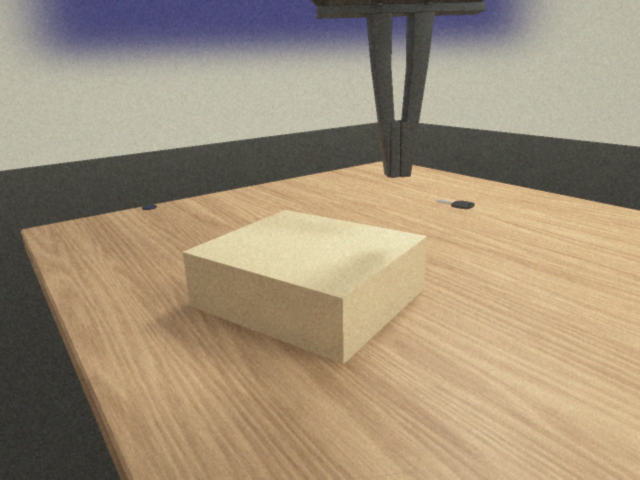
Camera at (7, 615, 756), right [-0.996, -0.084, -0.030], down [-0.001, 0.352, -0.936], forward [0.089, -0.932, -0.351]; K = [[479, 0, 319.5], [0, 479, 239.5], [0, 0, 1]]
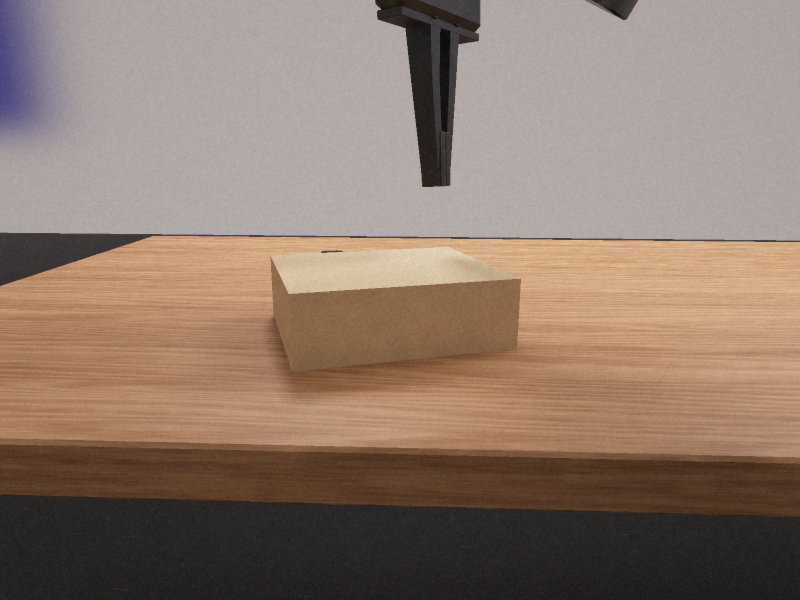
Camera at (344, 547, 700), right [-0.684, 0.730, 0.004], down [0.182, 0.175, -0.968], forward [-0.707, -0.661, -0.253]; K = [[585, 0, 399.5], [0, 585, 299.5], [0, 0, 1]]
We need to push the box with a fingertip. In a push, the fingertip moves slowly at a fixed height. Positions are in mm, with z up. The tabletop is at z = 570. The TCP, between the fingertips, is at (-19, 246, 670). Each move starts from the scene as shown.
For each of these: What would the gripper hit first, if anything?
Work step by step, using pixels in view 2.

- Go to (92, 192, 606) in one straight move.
Path of the gripper's tip: (436, 186) to (283, 277)
Height above the table: 100 mm to 36 mm
After 113 mm, a finger hits the box at (310, 257).
Answer: The box

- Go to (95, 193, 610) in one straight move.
Path of the gripper's tip: (436, 186) to (279, 273)
Height above the table: 100 mm to 40 mm
After 121 mm, a finger hits the box at (299, 258).
Answer: The box

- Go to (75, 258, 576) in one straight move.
Path of the gripper's tip: (436, 186) to (361, 328)
Height above the table: 100 mm to 6 mm
After 74 mm, a finger hits the box at (391, 259).
Answer: The box
